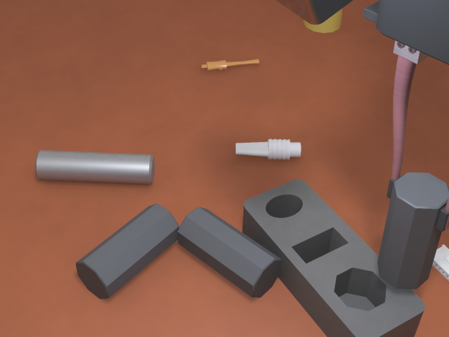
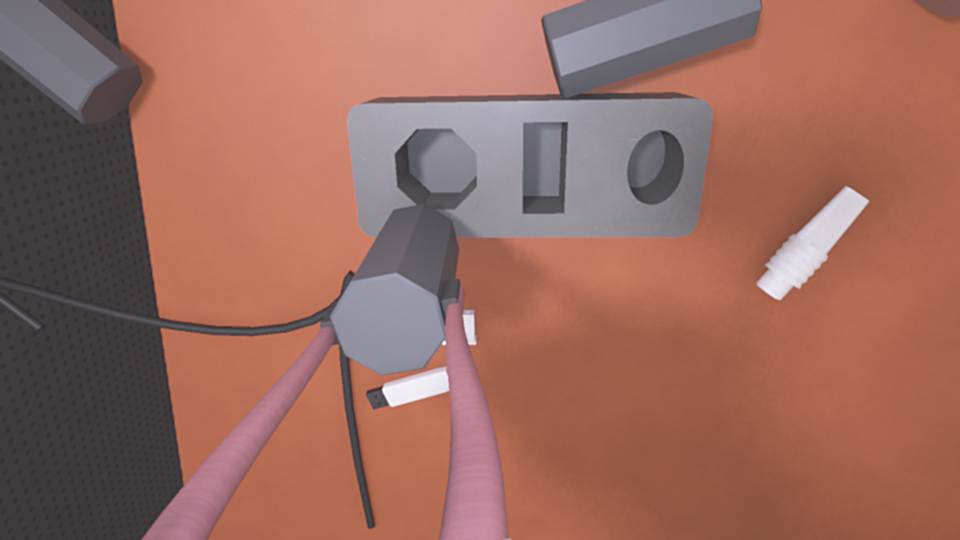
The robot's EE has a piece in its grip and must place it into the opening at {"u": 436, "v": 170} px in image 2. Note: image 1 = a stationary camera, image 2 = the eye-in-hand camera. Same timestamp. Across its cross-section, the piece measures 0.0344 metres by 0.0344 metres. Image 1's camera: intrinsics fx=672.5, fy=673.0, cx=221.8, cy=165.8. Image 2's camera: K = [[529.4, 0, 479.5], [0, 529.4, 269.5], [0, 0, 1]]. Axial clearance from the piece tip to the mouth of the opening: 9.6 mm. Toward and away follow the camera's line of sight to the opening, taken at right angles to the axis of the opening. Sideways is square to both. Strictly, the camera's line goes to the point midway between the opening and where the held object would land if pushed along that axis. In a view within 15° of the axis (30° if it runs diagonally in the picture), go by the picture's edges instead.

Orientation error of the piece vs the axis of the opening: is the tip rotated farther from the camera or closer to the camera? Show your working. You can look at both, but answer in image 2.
If it were straight, the piece would be seen about 22° from end-on
It's seen about 21° from end-on
Its tail end leans 22 - 21 = 1° closer to the camera, so its tip points farther from the camera
So: farther

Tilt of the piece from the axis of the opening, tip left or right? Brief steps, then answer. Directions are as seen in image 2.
Tip at (419, 241)
50 mm back along its center line: (402, 287)
If it were straight, that would be at (396, 288)
The difference has a component of 5.1 px right
At about 2.75 px/mm, that's 5.1 / 2.75 = 1.9 mm
Its tail end leans asin(1.9 / 50) = 2° that way, so its tip points left
So: left

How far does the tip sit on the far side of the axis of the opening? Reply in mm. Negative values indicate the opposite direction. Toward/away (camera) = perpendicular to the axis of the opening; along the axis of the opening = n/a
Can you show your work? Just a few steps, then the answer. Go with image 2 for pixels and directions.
Image 2: tip at (419, 241), opening at (436, 170)
Image 1: tip at (402, 271), opening at (360, 288)
Let g be the gap along the axis, d the offset away from image 2's camera, and s the offset to the right in image 2
s ≈ 8.4 mm
In image 2 it looks 31.2 mm out along the axis: 0.25 g + 0.97 d - 0.07 s = 31.2
In image 1 it looks 20.4 mm out along the axis: 0.63 g + 0.27 d + 0.73 s = 20.4
Solving: g = 9.7 mm, d = 30.3 mm
So: 30.3

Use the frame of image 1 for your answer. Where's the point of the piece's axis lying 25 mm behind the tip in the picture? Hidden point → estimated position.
(408, 247)

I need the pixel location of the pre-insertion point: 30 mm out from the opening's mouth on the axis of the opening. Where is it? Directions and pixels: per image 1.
(367, 262)

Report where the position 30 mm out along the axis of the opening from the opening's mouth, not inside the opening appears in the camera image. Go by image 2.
(425, 186)

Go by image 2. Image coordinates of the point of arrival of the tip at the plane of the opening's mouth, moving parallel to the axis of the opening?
(422, 235)

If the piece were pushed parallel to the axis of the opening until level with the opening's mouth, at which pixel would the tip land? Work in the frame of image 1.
(399, 279)
